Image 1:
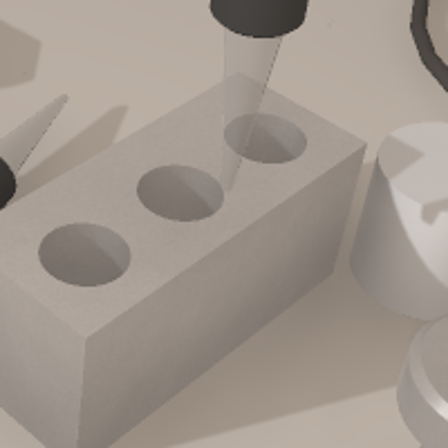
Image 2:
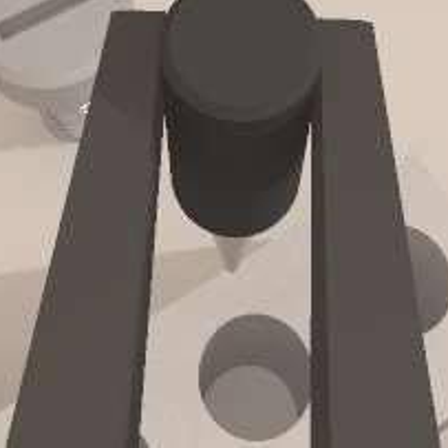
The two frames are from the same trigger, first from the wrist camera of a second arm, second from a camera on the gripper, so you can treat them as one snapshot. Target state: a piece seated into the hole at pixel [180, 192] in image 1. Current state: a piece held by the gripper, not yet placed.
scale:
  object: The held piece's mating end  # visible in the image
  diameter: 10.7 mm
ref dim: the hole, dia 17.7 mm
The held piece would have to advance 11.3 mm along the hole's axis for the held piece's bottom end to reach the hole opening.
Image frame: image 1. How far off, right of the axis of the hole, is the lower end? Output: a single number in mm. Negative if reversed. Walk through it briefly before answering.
Lower end at (226, 188), hole at (180, 192)
Gap along the axis ≈ 11.3 mm
Pushed straight in, it lands at (218, 232)
Its miss has a component of 44.1 px right
Scale that way ≈ 5.09 px/mm
Offset = 44.1 / 5.09 = 8.7 mm
Answer: 8.7

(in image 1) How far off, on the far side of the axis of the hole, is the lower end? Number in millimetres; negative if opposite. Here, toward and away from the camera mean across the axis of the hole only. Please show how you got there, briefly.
Lower end at (226, 188), hole at (180, 192)
Gap along the axis ≈ 11.3 mm
Pushed straight in, it lands at (218, 232)
Its miss has a component of 33.8 px toward the camera
Scale that way ≈ 3.28 px/mm
Offset = 33.8 / 3.28 = 10.3 mm
Answer: -10.3
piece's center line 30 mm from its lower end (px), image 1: (249, 55)
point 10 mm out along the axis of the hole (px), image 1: (185, 153)
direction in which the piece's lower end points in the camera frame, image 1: [-0.02, 0.75, 0.66]
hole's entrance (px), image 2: (255, 375)
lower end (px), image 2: (231, 265)
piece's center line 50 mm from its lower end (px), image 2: (237, 135)
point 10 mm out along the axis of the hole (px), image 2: (257, 360)
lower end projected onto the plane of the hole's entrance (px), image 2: (230, 286)

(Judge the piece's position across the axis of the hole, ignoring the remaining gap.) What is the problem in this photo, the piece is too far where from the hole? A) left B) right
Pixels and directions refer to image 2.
A

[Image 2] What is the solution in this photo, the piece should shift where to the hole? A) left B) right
B
